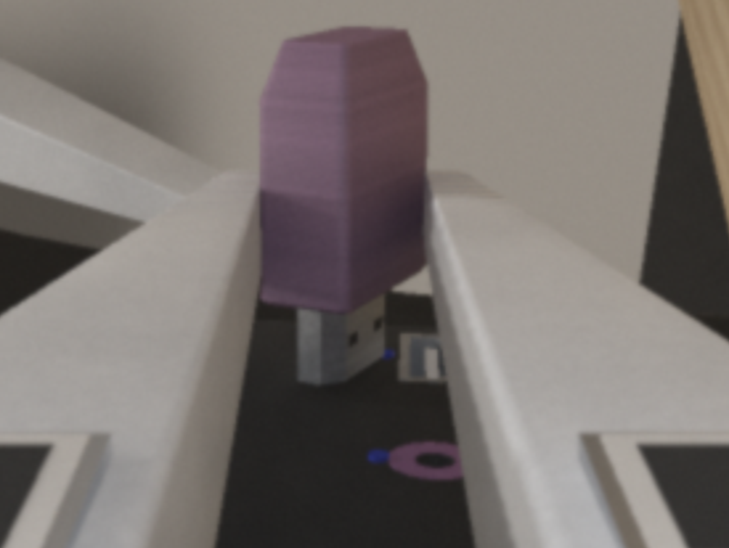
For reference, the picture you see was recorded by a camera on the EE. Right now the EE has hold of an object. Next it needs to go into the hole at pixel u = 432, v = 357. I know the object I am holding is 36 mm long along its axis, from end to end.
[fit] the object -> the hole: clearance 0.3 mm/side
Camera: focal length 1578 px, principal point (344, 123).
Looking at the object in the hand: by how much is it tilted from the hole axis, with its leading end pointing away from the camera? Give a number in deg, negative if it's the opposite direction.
0
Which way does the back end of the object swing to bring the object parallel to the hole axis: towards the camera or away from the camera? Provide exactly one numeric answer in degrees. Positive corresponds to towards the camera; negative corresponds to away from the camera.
0
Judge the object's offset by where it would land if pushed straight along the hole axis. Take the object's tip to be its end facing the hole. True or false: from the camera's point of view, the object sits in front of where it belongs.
True
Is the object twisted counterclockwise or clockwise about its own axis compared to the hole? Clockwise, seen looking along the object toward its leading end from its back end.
Clockwise
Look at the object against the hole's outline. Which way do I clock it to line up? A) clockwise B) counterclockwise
B
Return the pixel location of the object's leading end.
(346, 366)
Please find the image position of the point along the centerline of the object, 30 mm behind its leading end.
(346, 93)
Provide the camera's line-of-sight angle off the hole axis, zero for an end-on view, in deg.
72°
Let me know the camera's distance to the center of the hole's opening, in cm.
18.2 cm
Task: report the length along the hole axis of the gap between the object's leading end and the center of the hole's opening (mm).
1.5 mm
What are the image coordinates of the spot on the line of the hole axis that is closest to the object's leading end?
(432, 344)
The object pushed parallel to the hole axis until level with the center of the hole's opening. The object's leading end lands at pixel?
(346, 380)
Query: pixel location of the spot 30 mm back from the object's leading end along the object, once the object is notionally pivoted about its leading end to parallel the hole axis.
(354, 93)
